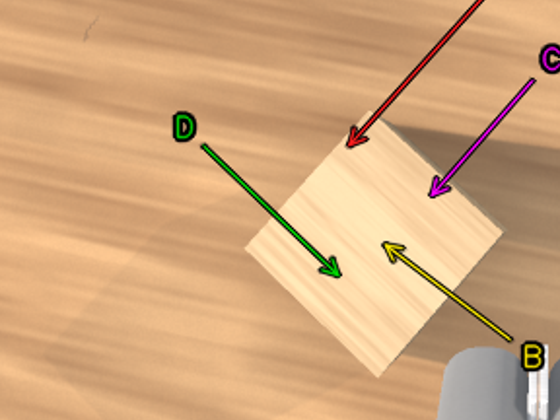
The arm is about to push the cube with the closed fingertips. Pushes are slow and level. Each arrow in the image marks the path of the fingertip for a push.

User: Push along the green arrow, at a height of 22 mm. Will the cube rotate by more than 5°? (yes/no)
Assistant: yes
